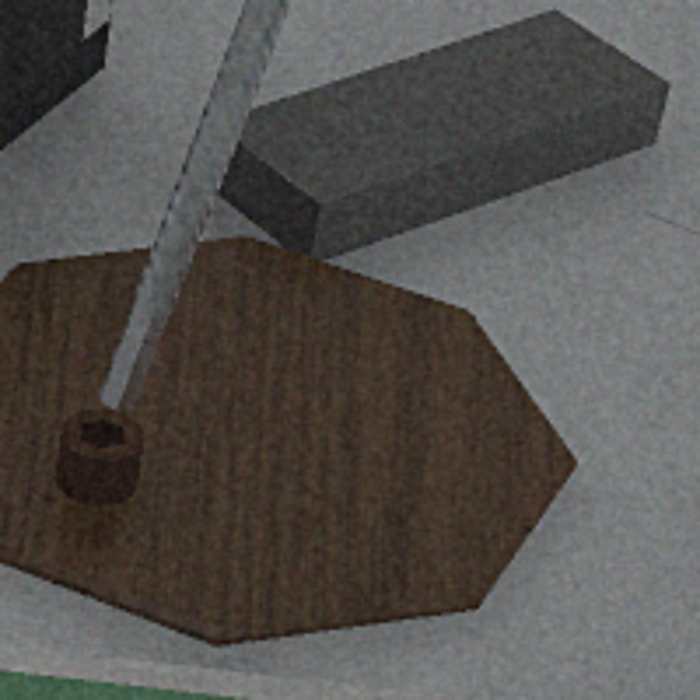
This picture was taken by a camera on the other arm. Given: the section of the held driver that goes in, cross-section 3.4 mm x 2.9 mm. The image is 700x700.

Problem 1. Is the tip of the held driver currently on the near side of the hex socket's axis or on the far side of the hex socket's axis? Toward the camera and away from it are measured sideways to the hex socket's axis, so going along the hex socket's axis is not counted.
Near side
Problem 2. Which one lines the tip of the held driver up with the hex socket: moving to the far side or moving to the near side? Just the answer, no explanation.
Far side
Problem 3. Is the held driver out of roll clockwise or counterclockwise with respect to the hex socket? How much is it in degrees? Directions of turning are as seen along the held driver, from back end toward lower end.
Hard to tell from this view: somewhere between 6° clockwise and 29° counterclockwise. A closer look or another angle would help.
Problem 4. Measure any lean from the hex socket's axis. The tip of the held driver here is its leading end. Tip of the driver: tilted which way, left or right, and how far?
11° to the left
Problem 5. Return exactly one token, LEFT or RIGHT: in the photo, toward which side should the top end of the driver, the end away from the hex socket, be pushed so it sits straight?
LEFT
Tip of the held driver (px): (116, 401)
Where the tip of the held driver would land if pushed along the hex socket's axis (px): (110, 441)
